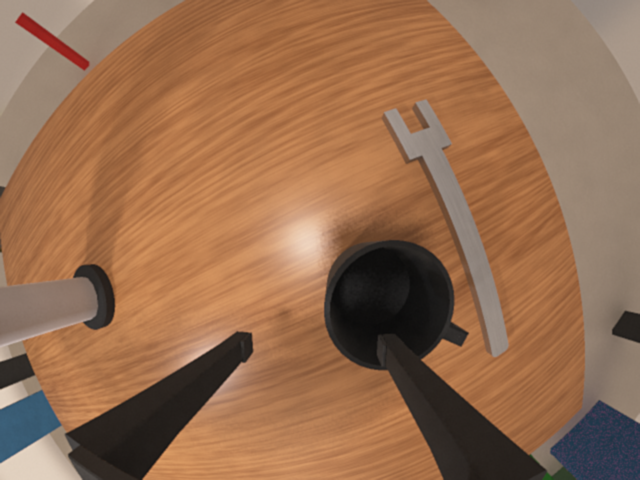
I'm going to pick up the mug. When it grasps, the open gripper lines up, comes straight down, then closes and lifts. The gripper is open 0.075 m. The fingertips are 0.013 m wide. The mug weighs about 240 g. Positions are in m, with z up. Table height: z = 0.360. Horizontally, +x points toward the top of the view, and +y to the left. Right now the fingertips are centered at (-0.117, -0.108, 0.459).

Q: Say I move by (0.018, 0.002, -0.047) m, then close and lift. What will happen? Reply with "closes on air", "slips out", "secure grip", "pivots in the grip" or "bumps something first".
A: secure grip

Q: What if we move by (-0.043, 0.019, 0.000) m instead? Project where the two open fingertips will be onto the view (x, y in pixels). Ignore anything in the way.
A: (231, 395) and (343, 403)

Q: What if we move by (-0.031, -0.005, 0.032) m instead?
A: (249, 413) and (391, 416)

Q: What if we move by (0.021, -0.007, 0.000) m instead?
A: (262, 311) and (391, 311)

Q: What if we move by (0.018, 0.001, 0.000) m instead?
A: (250, 315) and (377, 317)

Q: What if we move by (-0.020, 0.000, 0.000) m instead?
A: (255, 371) and (375, 374)

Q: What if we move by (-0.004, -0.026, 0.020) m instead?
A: (290, 365) and (429, 360)

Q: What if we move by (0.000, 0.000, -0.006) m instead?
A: (255, 338) and (375, 341)
